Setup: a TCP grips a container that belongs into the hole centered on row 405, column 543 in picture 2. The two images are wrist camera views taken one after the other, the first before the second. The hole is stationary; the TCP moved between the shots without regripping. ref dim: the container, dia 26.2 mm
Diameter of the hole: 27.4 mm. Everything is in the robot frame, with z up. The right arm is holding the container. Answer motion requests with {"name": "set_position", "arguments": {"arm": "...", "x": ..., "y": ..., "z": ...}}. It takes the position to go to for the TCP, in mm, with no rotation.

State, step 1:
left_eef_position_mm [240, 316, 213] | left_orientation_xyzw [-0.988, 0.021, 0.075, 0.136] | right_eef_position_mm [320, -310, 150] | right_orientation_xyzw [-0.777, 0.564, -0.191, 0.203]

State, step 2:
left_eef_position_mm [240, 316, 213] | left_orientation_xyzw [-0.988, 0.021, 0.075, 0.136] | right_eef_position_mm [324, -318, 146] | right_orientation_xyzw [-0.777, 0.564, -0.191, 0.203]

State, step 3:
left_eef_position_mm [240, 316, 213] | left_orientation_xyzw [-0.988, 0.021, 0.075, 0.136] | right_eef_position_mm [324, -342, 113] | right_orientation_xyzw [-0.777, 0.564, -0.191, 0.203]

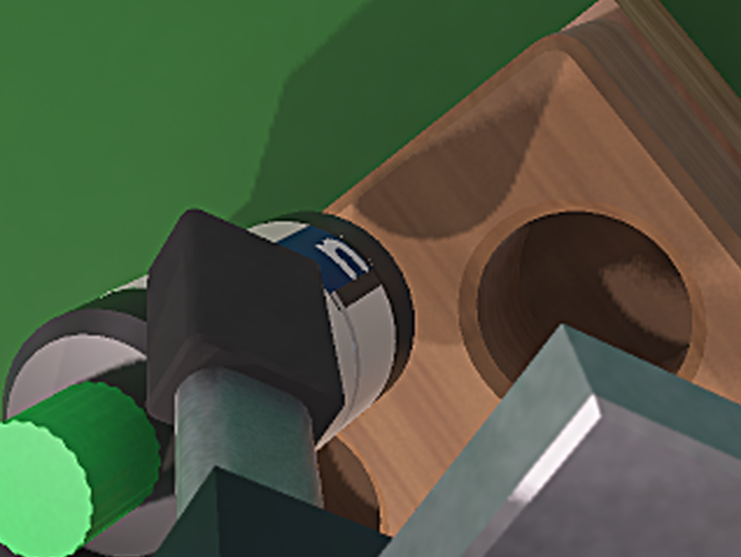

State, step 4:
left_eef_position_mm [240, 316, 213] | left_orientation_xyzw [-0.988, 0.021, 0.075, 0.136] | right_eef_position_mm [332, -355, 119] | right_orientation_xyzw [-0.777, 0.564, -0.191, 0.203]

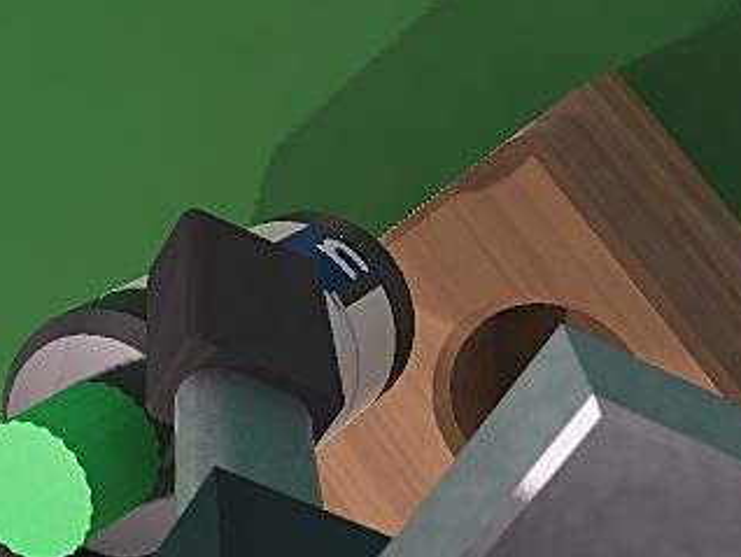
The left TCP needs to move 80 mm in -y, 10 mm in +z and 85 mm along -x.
{"name": "set_position", "arguments": {"arm": "left", "x": 155, "y": 236, "z": 223}}
